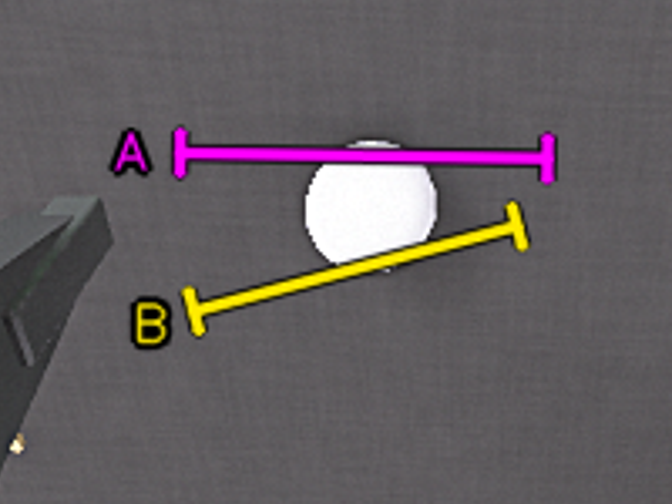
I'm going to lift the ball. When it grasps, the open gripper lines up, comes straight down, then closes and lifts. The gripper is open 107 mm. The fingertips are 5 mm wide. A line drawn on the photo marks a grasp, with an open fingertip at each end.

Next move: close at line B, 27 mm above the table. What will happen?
A finger catches its edge, and pushes it aside.
